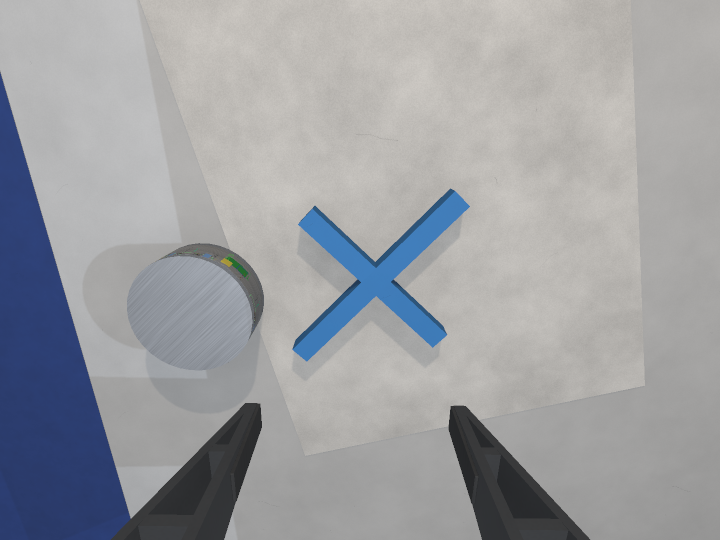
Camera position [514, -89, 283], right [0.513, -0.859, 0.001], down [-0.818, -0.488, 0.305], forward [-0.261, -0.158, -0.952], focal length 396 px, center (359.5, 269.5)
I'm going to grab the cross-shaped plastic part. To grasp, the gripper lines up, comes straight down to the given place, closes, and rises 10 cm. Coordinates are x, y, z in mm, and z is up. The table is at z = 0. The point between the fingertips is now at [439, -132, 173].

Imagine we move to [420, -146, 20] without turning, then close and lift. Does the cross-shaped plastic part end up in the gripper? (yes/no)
no

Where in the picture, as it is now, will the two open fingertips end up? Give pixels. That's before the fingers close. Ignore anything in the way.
[317, 303] and [404, 304]
